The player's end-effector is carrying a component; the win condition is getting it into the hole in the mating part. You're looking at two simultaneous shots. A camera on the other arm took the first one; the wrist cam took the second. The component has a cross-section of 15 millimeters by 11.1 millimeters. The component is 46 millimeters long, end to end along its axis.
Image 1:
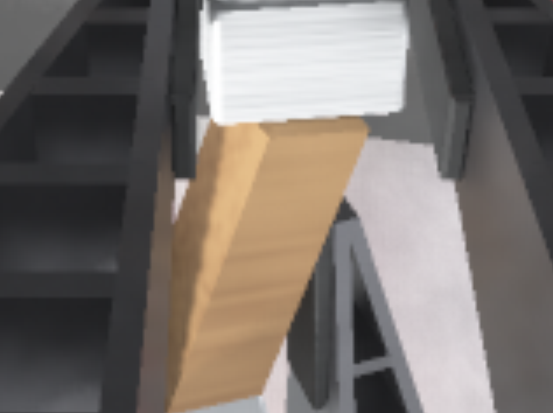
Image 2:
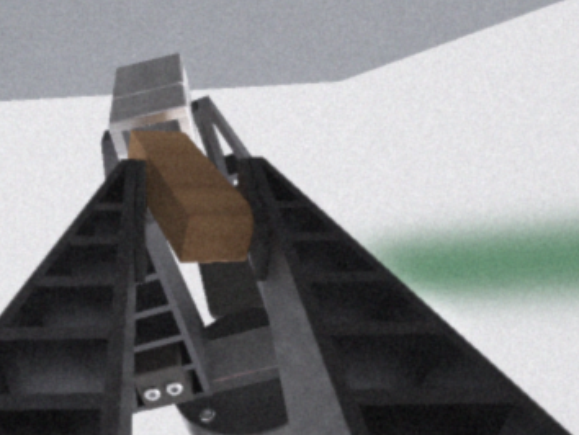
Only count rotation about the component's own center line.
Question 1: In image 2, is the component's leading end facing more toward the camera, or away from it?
away
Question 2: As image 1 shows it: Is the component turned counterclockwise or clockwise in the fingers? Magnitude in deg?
counterclockwise, 10.3°
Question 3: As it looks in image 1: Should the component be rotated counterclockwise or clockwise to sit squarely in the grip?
clockwise
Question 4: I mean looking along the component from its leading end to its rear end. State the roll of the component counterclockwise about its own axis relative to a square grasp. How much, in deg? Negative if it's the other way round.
+10.3
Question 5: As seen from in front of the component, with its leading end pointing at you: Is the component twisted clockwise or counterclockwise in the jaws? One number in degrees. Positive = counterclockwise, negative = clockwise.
+10.3
